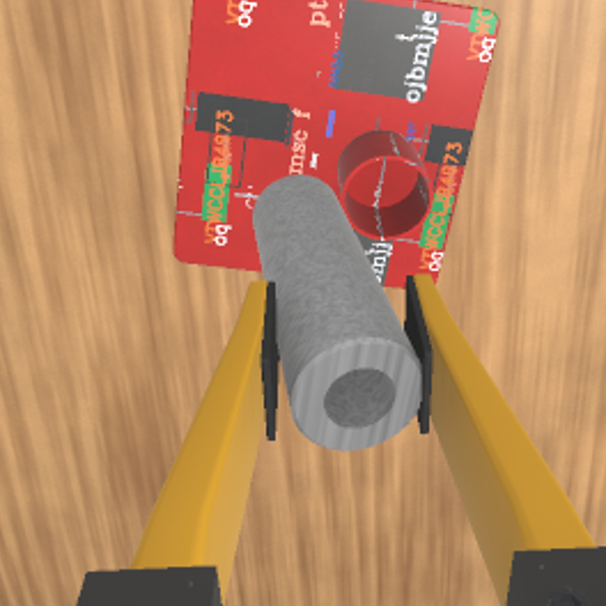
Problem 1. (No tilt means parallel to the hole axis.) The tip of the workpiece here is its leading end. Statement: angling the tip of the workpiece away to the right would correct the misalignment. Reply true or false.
true
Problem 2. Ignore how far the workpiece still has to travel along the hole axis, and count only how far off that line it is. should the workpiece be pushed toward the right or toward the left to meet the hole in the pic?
toward the right
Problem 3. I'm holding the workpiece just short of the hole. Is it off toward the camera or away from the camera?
It's off toward the camera.
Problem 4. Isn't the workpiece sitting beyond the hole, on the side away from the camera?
No
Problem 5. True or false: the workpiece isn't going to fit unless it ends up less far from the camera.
False
